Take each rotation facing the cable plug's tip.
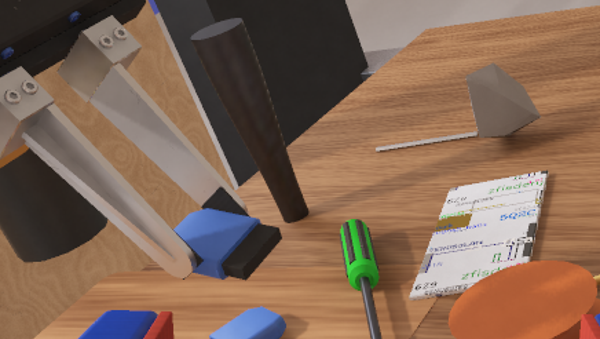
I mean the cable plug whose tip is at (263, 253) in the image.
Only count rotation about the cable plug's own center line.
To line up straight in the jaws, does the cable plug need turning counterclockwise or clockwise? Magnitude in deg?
Clockwise, 5.2 deg
